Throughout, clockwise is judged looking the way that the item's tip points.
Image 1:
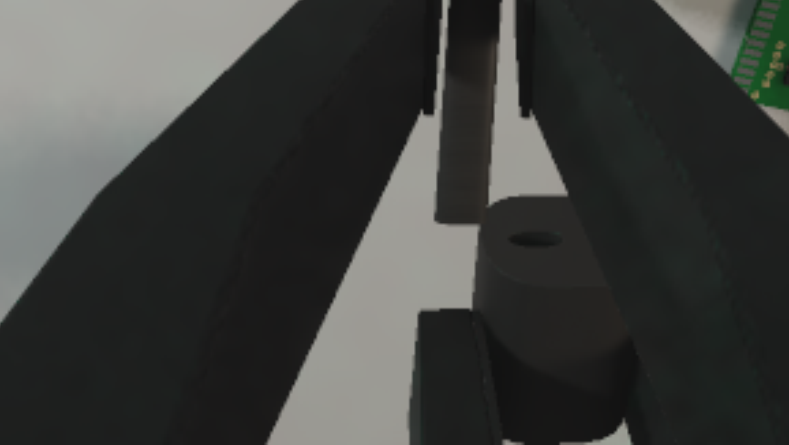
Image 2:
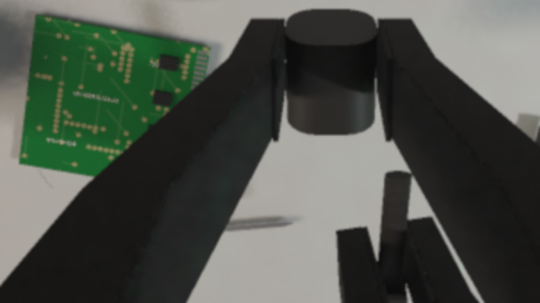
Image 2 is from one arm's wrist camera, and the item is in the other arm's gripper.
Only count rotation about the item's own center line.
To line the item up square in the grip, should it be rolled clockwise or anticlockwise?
clockwise
